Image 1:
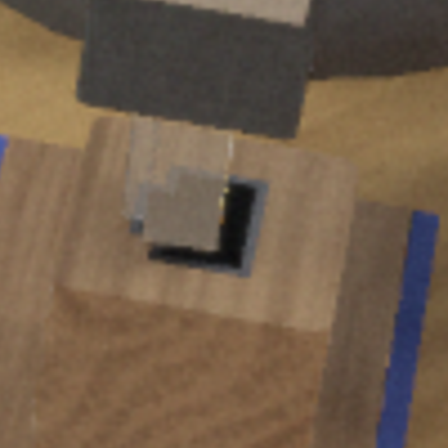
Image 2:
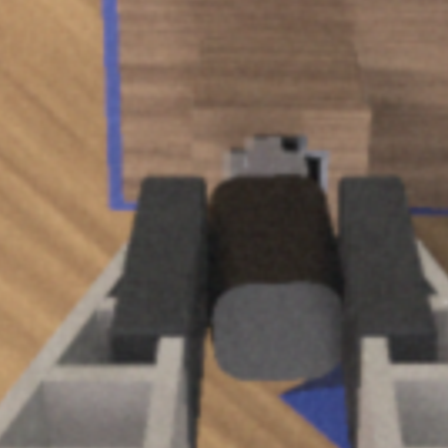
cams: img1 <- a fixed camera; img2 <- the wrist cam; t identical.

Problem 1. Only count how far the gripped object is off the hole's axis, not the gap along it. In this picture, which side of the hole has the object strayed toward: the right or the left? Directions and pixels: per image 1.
It has strayed toward the left.
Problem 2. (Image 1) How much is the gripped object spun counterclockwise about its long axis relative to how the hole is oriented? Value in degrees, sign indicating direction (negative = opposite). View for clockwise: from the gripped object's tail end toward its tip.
2
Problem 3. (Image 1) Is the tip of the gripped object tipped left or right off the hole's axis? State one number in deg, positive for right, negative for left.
2
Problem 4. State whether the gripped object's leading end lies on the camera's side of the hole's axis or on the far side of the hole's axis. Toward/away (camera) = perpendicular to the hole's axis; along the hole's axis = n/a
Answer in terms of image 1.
Camera's side
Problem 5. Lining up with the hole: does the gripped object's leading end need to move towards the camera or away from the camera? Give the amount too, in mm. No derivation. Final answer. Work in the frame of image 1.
Away, 2.3 mm
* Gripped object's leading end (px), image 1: (185, 209)
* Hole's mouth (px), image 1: (209, 220)
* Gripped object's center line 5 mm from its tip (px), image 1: (190, 164)
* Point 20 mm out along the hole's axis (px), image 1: (238, 44)
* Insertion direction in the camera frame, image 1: [-0.18, 0.81, 0.56]
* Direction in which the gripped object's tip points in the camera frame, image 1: [-0.15, 0.83, 0.54]
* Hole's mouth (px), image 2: (279, 177)
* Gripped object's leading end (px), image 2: (263, 172)
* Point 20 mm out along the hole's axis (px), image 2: (282, 247)
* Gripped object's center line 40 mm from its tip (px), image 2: (277, 324)
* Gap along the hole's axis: 2.7 mm
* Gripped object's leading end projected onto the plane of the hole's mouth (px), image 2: (262, 164)
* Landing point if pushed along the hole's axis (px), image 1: (181, 232)
